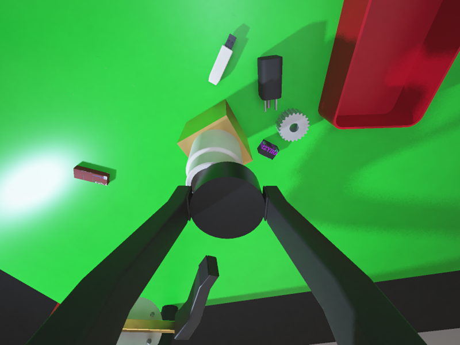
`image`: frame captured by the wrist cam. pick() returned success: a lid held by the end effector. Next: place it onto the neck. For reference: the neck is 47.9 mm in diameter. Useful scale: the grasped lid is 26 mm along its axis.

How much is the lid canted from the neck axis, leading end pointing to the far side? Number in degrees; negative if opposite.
9
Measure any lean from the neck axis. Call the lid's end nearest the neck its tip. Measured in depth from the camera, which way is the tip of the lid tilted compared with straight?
Away from the camera
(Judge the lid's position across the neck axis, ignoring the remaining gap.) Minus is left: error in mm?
11.0 mm
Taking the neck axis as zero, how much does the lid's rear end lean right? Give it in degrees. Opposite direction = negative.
-2
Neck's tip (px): [214, 186]
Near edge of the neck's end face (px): [214, 163]
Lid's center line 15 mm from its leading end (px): [227, 201]
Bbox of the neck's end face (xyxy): [186, 163, 241, 206]
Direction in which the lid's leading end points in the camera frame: [-0.01, -0.43, 0.90]
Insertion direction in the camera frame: [-0.03, -0.57, 0.82]
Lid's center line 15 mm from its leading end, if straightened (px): [227, 203]
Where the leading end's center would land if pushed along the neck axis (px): [227, 186]
